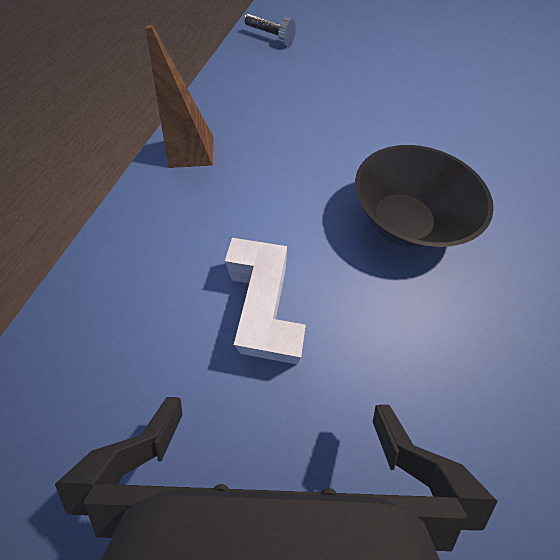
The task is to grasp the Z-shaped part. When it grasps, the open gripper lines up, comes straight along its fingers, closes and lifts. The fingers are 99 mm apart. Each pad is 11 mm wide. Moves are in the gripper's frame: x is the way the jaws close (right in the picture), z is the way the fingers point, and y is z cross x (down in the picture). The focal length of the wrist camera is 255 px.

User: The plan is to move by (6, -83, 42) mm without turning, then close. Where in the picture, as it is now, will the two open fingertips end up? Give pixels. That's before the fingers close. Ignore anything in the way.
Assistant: (206, 231) and (382, 237)

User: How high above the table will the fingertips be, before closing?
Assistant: 65 mm

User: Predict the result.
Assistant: The fingers miss it, and close on air.

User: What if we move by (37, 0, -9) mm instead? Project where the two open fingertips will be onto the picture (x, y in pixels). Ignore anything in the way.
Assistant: (250, 424) and (456, 432)
